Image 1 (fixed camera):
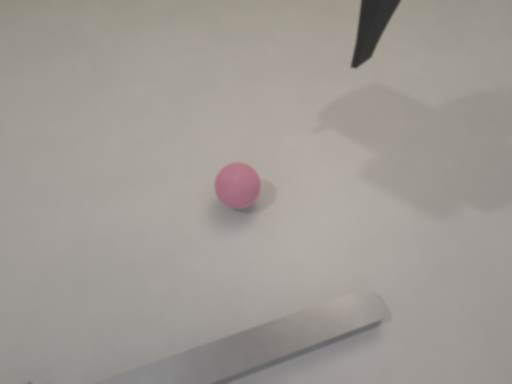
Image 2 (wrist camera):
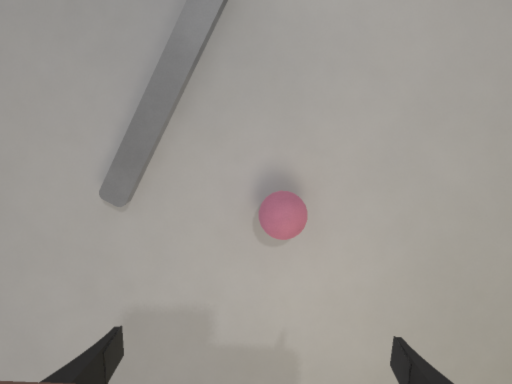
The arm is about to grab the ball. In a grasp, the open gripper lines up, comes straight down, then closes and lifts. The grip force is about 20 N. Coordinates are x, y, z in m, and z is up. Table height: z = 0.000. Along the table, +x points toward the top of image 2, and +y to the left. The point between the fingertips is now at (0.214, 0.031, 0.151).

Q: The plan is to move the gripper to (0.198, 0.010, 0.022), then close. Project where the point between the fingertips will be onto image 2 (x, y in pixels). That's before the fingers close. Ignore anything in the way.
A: (288, 255)

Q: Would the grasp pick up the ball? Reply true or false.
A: false

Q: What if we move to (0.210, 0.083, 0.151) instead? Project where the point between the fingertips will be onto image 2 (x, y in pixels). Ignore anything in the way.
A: (131, 350)

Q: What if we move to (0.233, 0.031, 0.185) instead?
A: (254, 365)

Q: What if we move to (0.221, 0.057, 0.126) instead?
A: (203, 296)

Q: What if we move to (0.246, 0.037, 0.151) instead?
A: (242, 272)

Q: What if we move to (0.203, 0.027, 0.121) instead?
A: (267, 325)

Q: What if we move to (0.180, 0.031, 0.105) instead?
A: (258, 344)

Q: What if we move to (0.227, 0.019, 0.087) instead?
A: (279, 252)
